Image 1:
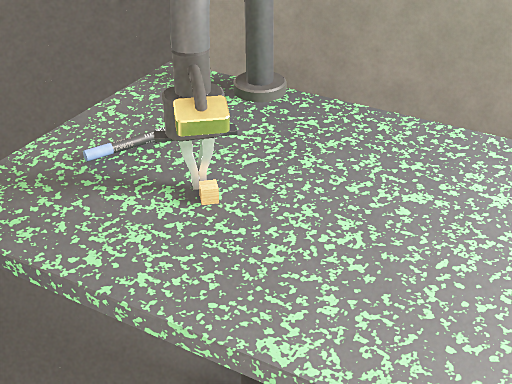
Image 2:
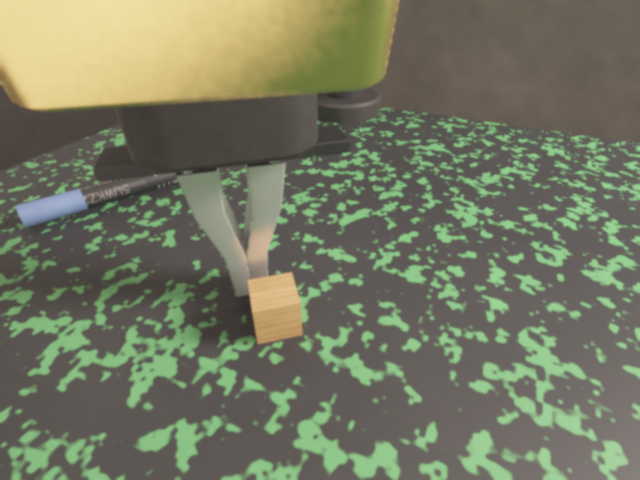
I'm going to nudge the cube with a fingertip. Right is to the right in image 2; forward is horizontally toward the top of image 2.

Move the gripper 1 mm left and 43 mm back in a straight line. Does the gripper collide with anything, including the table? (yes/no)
yes
